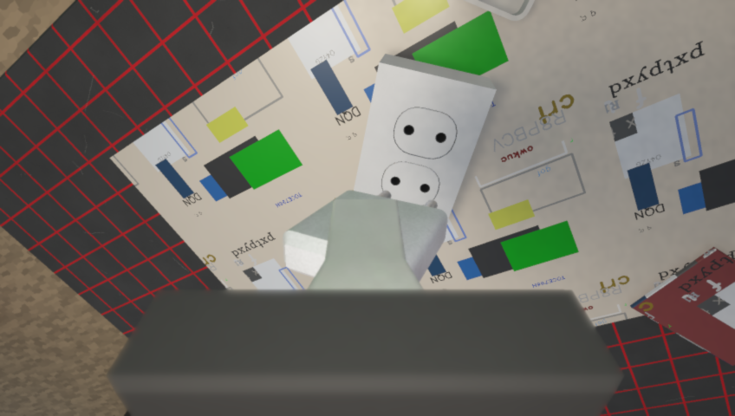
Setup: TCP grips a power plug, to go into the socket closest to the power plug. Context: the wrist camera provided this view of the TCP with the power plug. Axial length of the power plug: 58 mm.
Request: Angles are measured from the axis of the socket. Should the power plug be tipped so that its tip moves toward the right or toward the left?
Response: Its tip should move toward the left.
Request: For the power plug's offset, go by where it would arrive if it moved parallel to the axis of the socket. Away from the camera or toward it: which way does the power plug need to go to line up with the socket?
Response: away
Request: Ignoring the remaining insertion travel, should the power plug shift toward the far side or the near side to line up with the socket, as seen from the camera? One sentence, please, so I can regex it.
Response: It should shift toward the far side.
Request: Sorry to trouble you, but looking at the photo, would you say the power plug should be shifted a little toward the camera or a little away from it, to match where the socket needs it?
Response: away
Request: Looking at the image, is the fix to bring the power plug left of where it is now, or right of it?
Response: The fix is to bring it right.
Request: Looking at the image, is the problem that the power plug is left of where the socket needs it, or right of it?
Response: It's left of it.
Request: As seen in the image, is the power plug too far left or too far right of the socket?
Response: Too far left
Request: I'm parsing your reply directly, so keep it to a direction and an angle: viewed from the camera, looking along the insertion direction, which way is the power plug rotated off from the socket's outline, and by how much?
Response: counterclockwise 11°
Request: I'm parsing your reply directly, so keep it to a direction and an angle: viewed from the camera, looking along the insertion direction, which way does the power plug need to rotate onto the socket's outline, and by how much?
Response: clockwise 11°
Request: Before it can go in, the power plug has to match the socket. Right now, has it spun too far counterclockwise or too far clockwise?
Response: counterclockwise
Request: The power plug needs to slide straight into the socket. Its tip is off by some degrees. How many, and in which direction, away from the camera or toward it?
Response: 7 degrees, away from the camera.
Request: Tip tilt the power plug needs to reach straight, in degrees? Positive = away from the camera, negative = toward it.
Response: -7°
